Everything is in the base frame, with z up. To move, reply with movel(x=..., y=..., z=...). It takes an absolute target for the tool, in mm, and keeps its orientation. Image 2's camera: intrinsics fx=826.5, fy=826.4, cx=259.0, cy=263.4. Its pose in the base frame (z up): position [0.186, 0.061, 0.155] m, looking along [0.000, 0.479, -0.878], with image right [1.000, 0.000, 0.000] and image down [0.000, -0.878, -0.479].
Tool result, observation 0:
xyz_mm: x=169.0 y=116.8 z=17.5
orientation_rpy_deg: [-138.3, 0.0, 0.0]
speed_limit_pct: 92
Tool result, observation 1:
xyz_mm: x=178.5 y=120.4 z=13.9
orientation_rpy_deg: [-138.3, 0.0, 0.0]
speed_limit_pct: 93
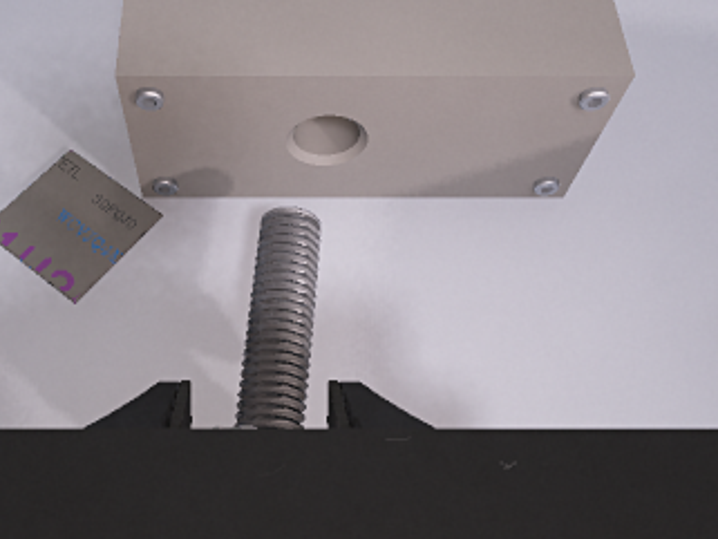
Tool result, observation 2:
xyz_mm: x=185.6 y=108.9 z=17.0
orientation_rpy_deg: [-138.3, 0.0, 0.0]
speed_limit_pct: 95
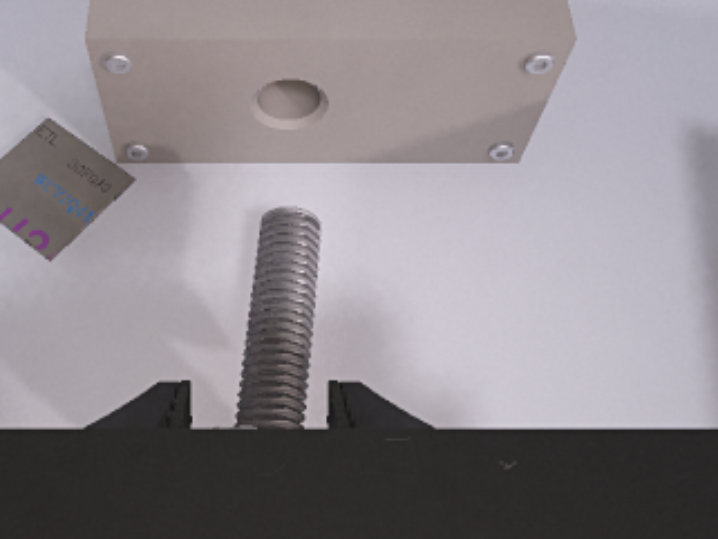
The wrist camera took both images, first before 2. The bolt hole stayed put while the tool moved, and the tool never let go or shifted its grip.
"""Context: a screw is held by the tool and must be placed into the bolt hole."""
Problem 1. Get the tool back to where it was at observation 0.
movel(x=169.0, y=116.8, z=17.5)
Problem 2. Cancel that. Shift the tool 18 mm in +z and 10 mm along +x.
movel(x=195.6, y=108.9, z=35.0)
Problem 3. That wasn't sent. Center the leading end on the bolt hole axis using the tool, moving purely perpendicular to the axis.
movel(x=185.6, y=108.9, z=18.0)
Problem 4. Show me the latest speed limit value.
95%
